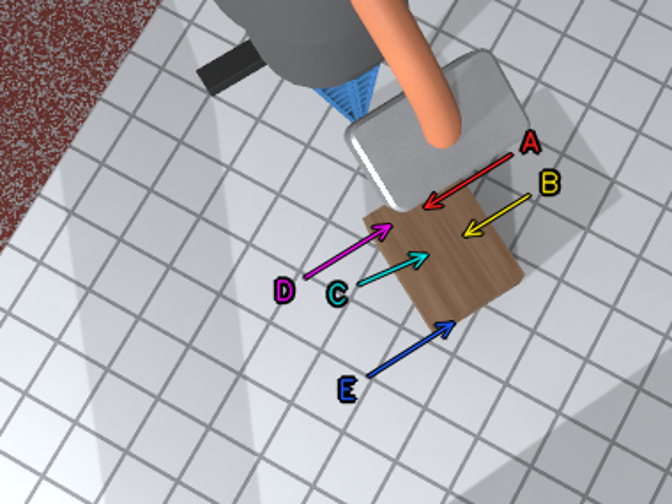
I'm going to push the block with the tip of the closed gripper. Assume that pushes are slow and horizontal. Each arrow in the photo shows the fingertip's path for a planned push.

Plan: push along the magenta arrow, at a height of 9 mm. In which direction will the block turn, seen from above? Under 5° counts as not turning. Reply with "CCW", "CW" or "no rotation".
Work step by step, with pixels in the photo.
The push goes from (305, 277) to (389, 225).
In the photo, it goes mostly right.
The center of mass is at (443, 251).
The push's line passes above the center of mass.
Pushing right, above the center of mass, turns it clockwise.
Answer: CW
